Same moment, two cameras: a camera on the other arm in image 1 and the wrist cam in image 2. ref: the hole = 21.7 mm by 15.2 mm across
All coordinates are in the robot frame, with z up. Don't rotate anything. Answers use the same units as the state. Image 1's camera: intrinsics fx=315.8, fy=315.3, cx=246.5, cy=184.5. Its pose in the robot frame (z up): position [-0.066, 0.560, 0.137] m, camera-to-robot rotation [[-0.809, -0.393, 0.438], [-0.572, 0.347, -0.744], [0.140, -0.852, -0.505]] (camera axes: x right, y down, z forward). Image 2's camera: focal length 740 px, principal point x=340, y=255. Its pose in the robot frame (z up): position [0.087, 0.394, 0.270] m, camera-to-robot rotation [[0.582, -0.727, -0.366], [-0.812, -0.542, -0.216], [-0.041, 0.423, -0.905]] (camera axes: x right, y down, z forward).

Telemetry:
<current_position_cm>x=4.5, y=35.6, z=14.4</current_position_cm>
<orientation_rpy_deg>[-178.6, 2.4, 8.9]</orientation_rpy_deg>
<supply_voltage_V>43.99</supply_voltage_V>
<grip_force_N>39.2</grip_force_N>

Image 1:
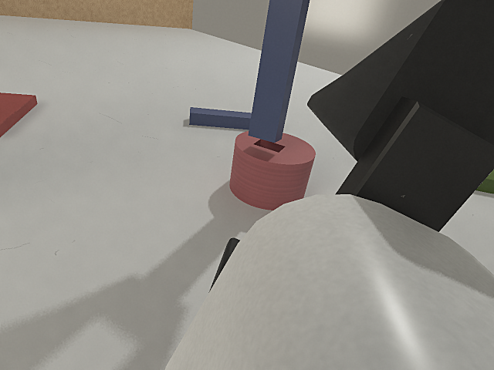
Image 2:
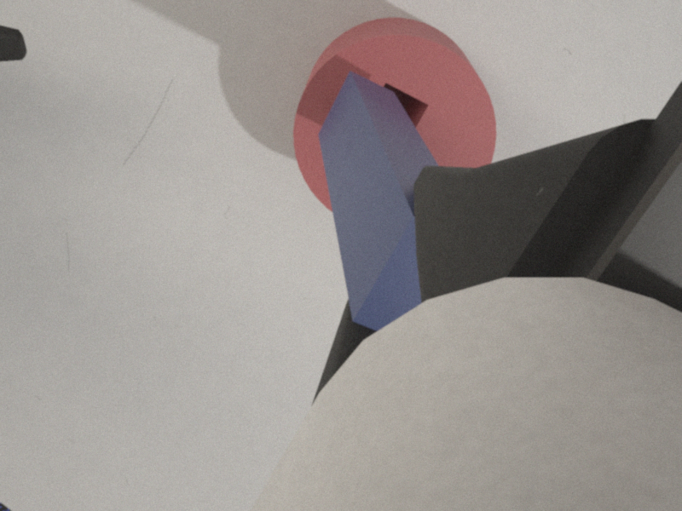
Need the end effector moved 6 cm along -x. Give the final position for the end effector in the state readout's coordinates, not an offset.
x=-1.5, y=35.6, z=14.4
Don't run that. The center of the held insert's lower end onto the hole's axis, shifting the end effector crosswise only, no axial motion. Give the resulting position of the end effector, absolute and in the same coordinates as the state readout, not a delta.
x=4.6, y=34.4, z=14.4
